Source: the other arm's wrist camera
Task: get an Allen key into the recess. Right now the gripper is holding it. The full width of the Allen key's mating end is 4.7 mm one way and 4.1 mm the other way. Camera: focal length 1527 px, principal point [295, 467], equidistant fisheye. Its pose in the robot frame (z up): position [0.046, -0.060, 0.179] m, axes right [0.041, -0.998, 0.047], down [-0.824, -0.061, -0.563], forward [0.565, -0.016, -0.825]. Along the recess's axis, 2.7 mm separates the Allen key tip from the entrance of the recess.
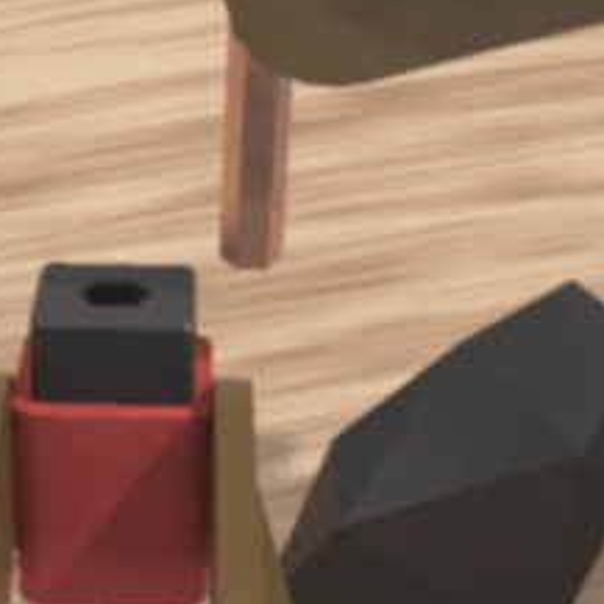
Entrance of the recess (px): [115, 291]
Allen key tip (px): [250, 260]
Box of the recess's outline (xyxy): [80, 277, 150, 304]
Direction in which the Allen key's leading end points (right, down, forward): [-0.06, 0.85, 0.53]
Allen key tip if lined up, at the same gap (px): [115, 258]
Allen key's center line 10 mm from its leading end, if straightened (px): [257, 132]
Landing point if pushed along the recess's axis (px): [248, 293]

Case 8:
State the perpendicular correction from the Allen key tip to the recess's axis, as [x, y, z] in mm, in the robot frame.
[-0.8, 9.9, 0.4]

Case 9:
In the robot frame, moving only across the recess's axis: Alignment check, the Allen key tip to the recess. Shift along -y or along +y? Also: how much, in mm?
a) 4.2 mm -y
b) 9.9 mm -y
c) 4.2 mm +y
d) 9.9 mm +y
d

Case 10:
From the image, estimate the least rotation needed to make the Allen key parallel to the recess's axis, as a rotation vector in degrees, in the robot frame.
[0, 1, 0]

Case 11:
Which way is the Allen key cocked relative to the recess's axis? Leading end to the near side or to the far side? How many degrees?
1 degree to the far side

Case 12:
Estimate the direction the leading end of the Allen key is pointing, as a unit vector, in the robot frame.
[-0.40, 0.00, -0.92]
